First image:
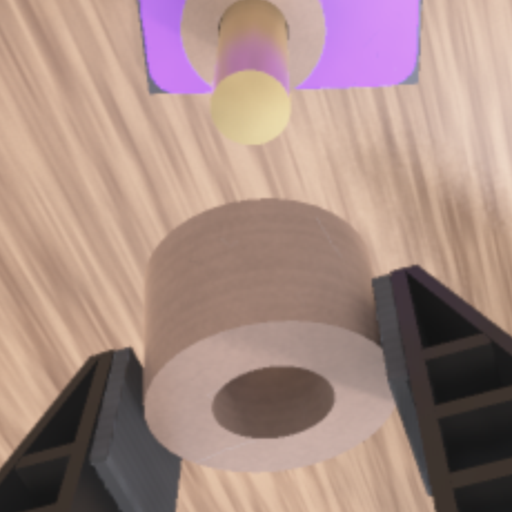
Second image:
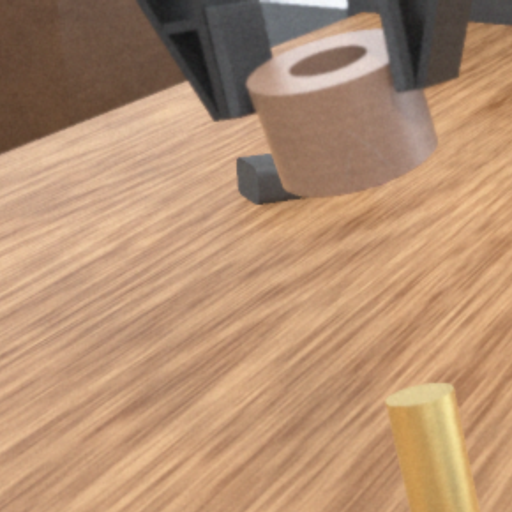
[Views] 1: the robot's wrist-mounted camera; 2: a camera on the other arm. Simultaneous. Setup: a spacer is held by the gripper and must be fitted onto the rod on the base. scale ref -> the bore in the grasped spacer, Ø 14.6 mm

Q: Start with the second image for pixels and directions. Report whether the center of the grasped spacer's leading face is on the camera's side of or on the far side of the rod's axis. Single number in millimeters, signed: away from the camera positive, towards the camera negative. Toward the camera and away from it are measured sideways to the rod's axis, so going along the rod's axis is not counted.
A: -4

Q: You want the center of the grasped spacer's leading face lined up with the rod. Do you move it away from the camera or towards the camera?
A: away

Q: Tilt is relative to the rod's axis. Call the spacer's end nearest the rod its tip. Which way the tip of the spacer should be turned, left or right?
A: It should be turned to the left.

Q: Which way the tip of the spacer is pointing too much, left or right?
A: It points too much to the right.

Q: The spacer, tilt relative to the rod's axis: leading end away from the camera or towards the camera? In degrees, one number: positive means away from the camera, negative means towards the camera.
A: 13

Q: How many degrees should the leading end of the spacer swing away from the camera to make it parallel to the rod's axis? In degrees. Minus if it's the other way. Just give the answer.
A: -13

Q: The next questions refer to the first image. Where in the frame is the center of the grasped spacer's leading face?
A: (259, 281)

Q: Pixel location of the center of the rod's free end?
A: (250, 108)

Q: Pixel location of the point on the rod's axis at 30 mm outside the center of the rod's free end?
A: (247, 191)

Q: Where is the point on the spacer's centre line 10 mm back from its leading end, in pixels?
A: (266, 340)

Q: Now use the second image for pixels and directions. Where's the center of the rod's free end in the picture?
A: (419, 394)

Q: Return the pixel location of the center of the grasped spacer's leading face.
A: (360, 161)

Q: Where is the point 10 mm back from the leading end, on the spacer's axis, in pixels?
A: (344, 111)

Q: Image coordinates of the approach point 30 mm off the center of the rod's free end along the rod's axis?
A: (387, 248)

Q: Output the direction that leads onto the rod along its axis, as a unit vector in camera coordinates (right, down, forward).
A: [0.17, 0.94, 0.31]

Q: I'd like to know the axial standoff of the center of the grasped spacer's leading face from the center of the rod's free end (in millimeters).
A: 48

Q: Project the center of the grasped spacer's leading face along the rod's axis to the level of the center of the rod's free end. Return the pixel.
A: (413, 401)

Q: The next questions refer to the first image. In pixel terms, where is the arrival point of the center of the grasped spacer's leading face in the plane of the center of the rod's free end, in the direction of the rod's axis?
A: (261, 129)

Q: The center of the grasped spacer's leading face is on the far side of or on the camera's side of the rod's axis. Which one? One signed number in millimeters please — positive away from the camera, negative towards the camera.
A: 4
